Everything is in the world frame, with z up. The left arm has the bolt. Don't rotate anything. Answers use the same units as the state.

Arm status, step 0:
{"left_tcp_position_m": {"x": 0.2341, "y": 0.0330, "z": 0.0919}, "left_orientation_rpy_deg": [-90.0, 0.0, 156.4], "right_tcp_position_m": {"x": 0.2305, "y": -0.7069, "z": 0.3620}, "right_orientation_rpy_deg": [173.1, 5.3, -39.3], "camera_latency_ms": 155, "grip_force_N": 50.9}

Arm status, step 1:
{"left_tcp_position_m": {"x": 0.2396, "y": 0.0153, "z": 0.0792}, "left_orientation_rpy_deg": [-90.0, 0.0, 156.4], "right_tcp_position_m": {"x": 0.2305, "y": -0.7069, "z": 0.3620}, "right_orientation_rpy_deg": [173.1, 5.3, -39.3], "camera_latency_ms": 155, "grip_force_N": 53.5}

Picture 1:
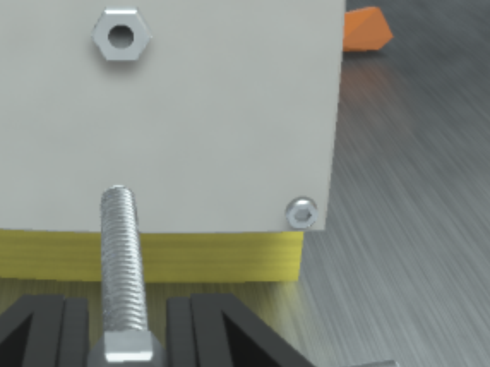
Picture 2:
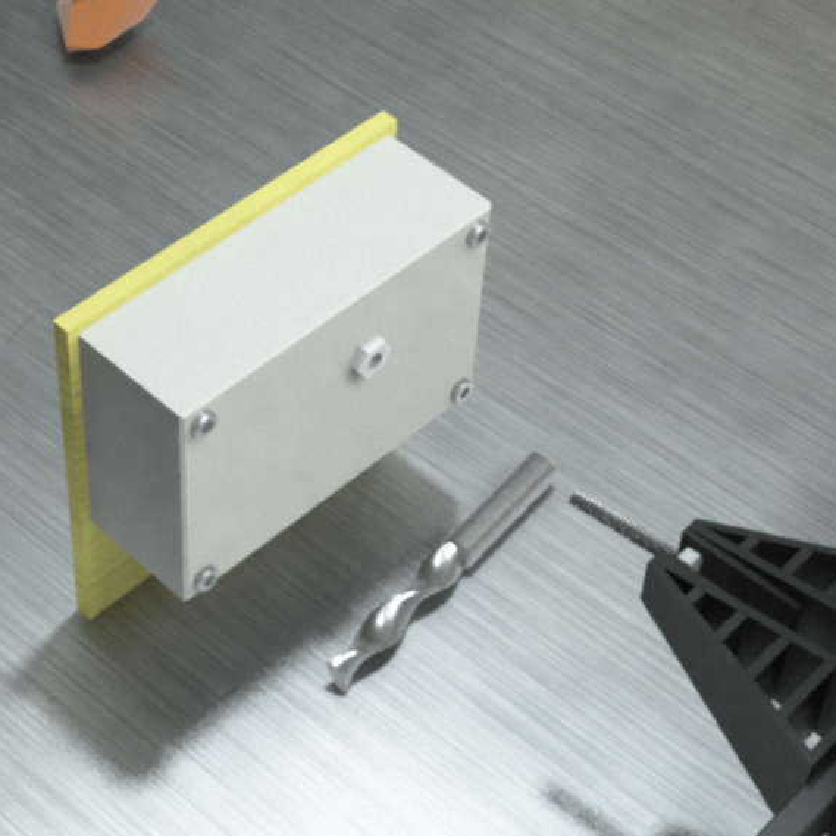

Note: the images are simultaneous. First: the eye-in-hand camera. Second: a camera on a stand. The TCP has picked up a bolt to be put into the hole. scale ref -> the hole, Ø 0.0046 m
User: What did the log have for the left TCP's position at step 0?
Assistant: {"x": 0.2341, "y": 0.0330, "z": 0.0919}
